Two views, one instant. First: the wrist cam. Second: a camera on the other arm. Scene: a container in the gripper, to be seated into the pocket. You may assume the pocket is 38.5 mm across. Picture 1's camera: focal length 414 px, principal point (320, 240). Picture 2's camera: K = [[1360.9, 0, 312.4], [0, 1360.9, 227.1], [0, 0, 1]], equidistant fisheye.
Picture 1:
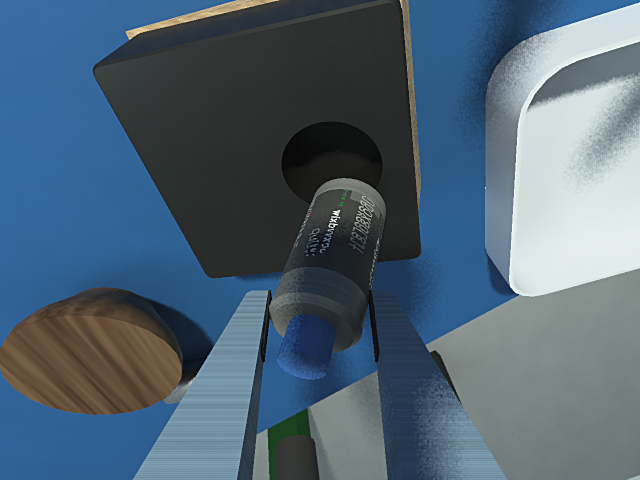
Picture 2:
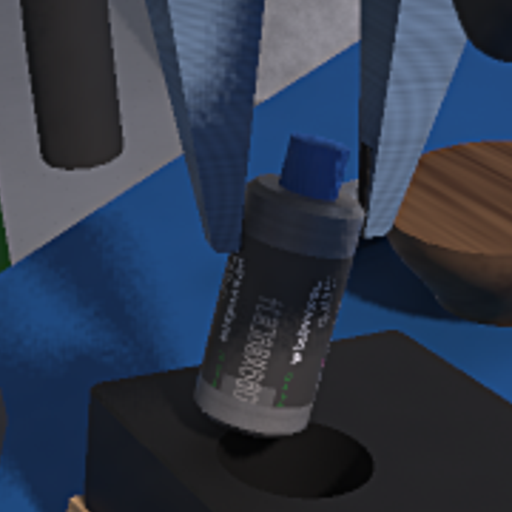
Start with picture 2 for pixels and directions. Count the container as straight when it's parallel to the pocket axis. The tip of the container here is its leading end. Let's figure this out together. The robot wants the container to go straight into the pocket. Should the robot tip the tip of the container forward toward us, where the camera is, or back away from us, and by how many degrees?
Back away from us, 6.5 degrees.
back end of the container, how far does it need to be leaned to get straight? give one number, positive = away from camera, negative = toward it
-6.5°
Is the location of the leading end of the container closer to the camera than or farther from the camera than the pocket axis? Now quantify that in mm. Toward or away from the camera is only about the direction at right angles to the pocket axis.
8.9 mm farther
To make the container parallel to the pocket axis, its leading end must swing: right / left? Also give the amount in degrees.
7.3° right
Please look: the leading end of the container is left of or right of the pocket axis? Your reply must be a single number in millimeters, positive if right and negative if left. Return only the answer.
-12.6
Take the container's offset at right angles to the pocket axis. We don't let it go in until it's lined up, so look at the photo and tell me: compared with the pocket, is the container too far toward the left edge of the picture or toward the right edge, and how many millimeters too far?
Toward the left edge, 12.6 mm
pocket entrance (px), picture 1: (331, 168)
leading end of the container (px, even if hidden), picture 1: (349, 205)
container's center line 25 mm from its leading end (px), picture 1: (336, 250)
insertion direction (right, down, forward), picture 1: [0.08, -0.66, 0.75]
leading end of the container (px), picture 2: (248, 415)
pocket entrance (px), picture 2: (295, 456)
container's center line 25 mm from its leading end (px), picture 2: (273, 322)
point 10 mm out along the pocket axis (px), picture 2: (300, 420)
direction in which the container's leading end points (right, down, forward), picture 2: [-0.25, 0.94, 0.23]
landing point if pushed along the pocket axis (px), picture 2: (246, 432)
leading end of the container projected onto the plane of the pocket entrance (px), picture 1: (350, 198)
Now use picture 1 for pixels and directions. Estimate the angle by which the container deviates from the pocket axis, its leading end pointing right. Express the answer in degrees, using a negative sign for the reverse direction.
9.2
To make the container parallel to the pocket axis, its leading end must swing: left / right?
left
